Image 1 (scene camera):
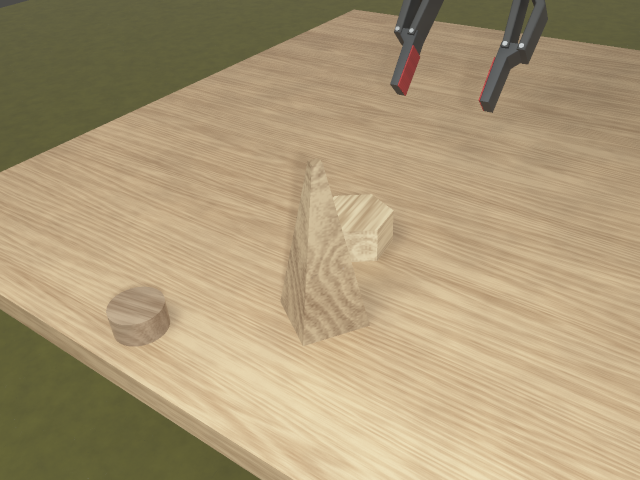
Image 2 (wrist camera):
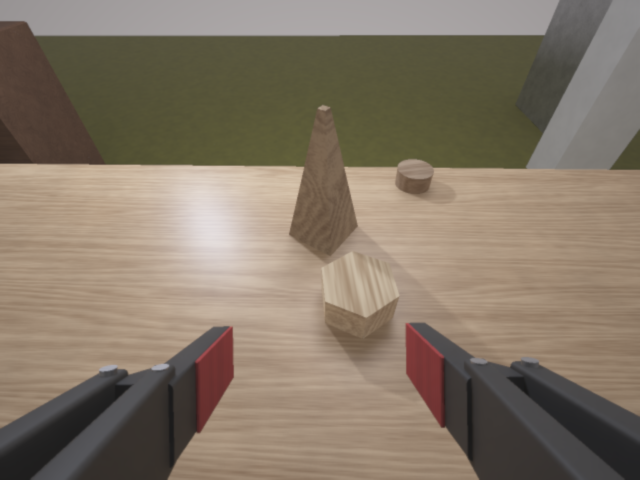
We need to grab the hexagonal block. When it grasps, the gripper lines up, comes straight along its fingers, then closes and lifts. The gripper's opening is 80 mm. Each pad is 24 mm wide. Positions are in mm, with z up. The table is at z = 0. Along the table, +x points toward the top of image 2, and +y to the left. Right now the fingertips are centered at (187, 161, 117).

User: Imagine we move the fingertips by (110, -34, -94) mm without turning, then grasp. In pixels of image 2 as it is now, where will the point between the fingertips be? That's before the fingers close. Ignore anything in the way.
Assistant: (357, 282)

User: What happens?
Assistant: It's held firmly, and lifts cleanly.
